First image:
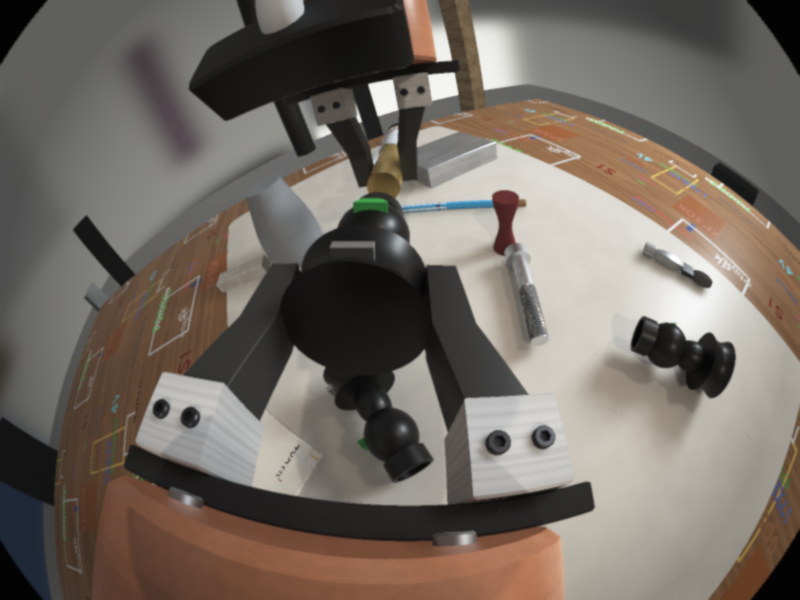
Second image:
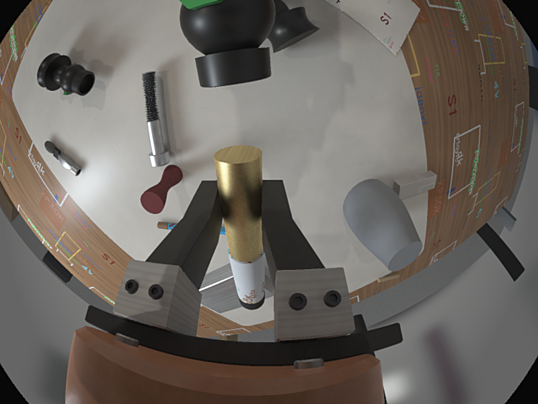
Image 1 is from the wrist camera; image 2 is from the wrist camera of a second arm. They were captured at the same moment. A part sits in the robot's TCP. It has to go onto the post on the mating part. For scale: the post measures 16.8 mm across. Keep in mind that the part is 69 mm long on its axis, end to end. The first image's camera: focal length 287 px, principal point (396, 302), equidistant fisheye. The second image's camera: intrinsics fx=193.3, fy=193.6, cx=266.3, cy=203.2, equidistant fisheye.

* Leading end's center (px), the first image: (377, 216)
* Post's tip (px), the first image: (383, 187)
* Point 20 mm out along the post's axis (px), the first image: (378, 206)
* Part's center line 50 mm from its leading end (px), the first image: (363, 282)
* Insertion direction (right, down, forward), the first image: [0.08, -0.75, 0.66]
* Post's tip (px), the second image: (238, 153)
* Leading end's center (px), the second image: (235, 79)
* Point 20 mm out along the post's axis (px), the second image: (235, 95)
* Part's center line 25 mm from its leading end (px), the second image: (226, 4)
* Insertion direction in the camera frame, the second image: [-0.01, 0.80, 0.60]
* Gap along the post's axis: 25.1 mm
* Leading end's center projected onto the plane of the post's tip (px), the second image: (238, 151)
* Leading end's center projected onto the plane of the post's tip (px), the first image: (384, 190)

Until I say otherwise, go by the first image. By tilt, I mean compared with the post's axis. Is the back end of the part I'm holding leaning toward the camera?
Yes.

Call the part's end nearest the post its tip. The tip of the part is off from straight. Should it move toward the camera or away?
toward

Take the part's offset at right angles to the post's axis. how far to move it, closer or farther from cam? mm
closer, 1.7 mm

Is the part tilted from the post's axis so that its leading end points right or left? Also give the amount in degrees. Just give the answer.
0°
